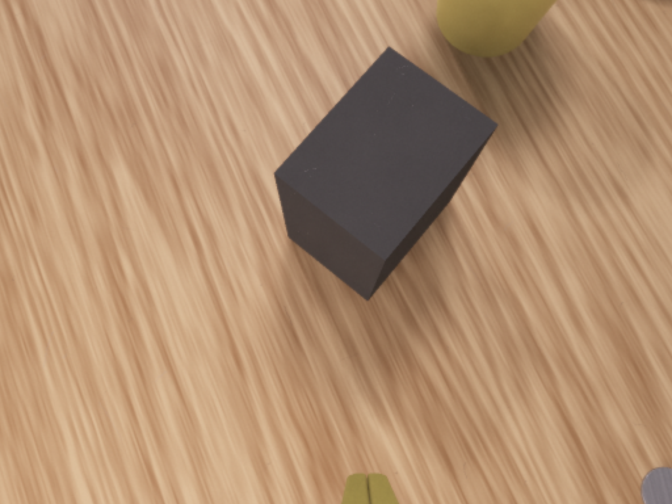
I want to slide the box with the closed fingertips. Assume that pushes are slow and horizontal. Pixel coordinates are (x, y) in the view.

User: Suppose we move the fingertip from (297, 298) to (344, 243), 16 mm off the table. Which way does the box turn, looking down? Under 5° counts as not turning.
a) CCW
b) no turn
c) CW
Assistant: b
